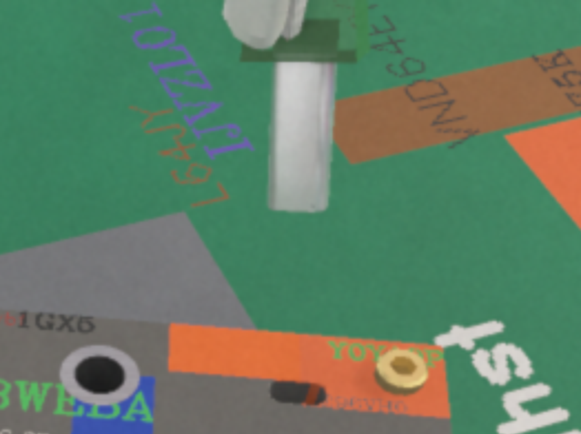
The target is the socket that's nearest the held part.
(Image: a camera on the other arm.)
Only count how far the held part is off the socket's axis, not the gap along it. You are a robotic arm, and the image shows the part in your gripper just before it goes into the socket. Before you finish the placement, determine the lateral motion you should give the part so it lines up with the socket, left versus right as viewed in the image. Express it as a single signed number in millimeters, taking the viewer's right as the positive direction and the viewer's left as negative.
+5.4 mm

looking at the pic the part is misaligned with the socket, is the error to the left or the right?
to the left

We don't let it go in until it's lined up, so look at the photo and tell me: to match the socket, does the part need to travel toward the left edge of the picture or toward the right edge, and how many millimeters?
Toward the right edge, 5.4 mm

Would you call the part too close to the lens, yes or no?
No

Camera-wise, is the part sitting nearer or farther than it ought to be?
farther

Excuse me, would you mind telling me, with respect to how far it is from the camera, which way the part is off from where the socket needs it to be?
Too far from the camera

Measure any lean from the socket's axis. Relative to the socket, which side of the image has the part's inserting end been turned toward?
Right

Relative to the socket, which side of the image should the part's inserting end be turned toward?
Left

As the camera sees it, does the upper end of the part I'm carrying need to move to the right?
Yes

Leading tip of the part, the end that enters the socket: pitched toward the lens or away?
Toward the lens
